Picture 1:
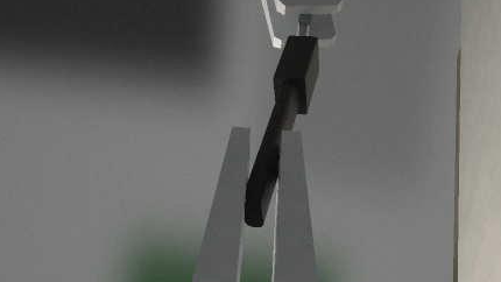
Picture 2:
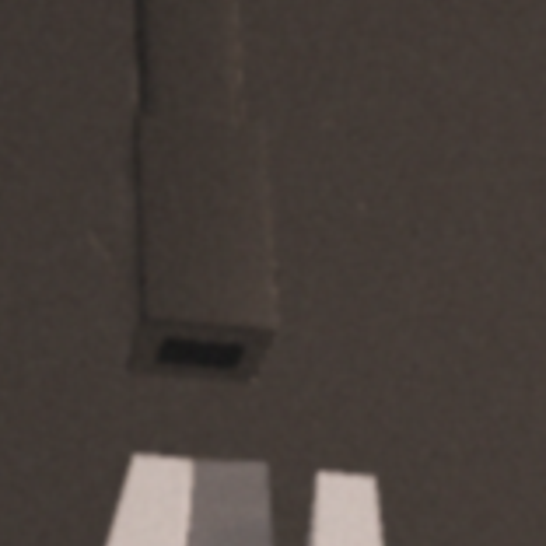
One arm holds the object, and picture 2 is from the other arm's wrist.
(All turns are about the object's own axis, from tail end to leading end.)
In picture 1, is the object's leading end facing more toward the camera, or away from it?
Away

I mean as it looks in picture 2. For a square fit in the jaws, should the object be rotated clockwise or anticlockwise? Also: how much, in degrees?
Anticlockwise, 8.7 degrees
